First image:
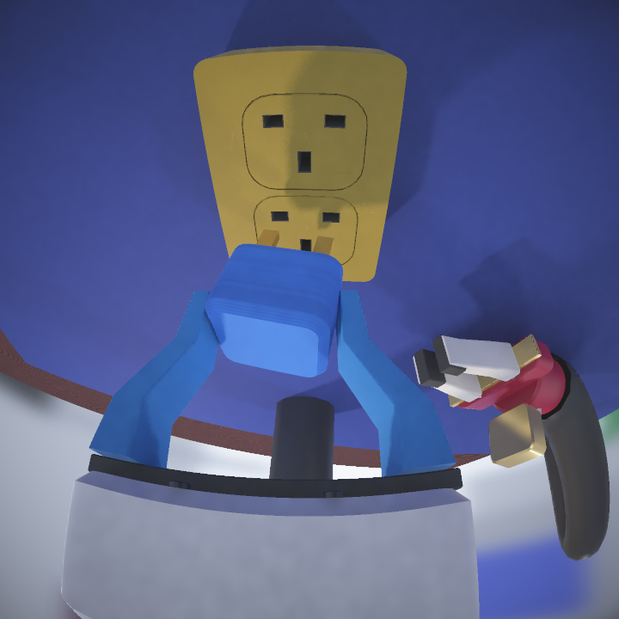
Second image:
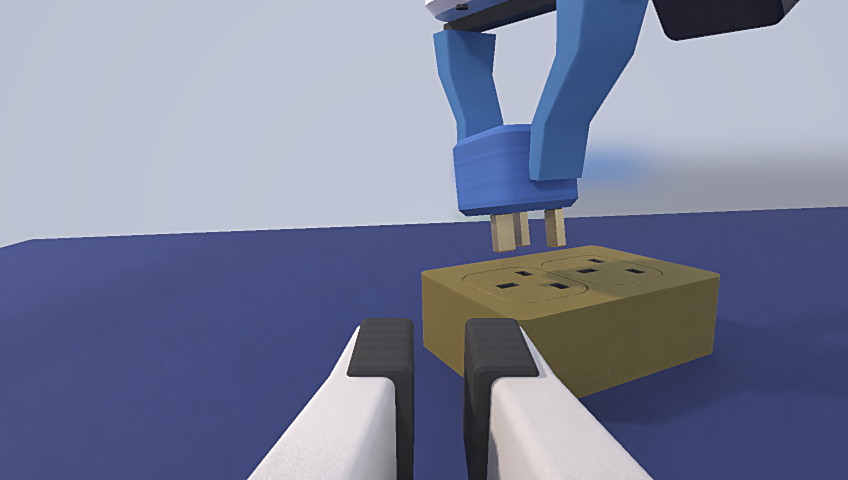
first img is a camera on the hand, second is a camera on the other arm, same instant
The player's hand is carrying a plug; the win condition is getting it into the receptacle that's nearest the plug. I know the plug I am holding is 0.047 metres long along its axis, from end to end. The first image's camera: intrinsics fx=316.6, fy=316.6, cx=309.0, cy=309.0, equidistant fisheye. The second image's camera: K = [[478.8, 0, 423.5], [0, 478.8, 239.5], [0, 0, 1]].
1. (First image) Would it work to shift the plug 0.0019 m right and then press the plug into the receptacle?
Not yet. Tilt the plug's back end 9° right, pivoting on its tip. Then make that move, and push it straight in.

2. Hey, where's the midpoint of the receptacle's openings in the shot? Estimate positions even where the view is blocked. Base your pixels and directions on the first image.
(305, 234)

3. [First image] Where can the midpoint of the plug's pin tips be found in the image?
(299, 254)

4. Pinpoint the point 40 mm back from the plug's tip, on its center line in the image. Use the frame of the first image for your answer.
(271, 331)

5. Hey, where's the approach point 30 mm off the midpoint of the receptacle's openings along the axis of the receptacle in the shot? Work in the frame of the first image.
(300, 282)

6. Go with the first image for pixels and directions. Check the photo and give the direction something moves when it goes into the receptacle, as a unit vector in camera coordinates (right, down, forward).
[0.05, -0.77, 0.63]

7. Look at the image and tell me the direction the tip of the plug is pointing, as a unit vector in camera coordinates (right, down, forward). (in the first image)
[0.21, -0.76, 0.61]

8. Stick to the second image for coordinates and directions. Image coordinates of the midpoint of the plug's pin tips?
(519, 248)

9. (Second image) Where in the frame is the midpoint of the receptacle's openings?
(522, 282)

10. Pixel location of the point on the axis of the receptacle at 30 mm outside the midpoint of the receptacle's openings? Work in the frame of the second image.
(523, 209)

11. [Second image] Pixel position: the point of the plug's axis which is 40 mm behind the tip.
(511, 149)

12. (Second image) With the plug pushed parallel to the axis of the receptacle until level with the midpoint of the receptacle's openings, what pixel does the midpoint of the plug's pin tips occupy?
(519, 281)

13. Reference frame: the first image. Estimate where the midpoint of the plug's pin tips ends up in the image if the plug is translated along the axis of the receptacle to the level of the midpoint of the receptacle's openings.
(301, 234)

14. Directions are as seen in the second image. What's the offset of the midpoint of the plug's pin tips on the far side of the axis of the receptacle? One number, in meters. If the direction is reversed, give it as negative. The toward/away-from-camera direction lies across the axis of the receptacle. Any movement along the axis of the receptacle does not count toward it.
+0.0014

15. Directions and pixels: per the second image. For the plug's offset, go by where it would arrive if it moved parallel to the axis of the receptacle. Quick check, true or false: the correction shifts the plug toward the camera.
True
